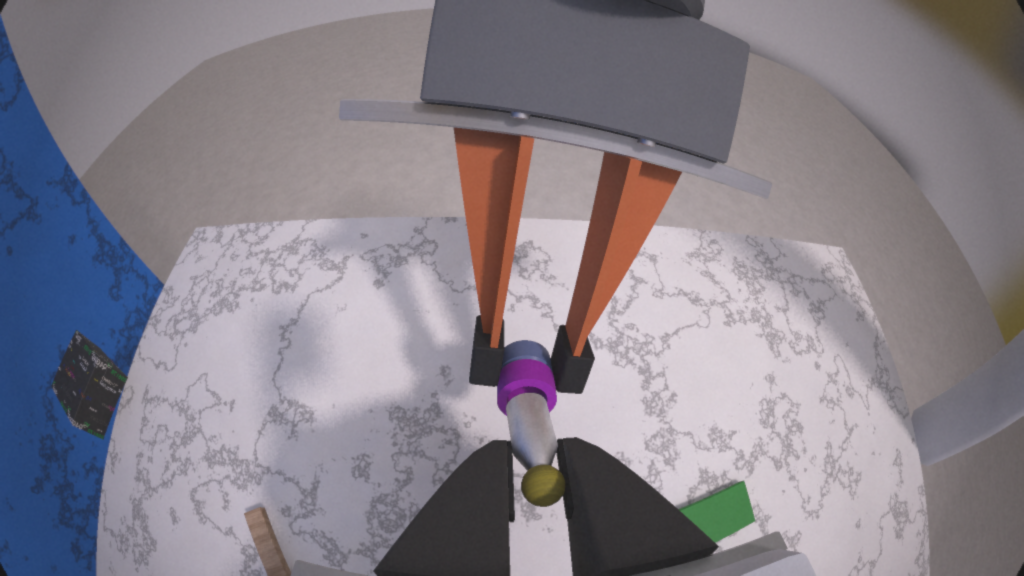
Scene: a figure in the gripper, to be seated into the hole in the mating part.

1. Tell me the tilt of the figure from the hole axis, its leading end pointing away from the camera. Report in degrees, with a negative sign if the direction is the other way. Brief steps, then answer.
Leading end at (526, 406)
30 mm back along its center line: (544, 490)
If it were straight, that would be at (532, 490)
The difference has a component of 0.9 px further from the camera
At about 1.94 px/mm, that's 0.9 / 1.94 = 0.5 mm
Its rear end leans asin(0.5 / 30) = 1° that way, so its leading end points nearer to the camera
Answer: -1
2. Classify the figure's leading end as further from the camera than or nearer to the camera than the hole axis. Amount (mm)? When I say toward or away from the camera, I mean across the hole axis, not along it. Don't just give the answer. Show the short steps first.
Leading end at (526, 406), hole at (527, 401)
Gap along the axis ≈ 12.1 mm
Pushed straight in, it lands at (524, 379)
Its miss has a component of 21.3 px nearer to the camera
Scale that way ≈ 2.1 px/mm
Offset = 21.3 / 2.1 = 10.1 mm
Answer: Nearer, 10.1 mm
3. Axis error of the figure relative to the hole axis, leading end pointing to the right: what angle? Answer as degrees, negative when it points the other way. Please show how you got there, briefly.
Leading end at (526, 406)
30 mm back along its center line: (544, 490)
If it were straight, that would be at (532, 490)
The difference has a component of 11.7 px to the right
At about 4.07 px/mm, that's 11.7 / 4.07 = 2.9 mm
Its rear end leans asin(2.9 / 30) = 6° that way, so its leading end points to the left
Answer: -6
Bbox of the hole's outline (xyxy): [506, 386, 547, 414]
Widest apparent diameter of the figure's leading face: 38 px
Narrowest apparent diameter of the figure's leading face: 25 px
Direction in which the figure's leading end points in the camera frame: [-0.12, -0.46, 0.88]
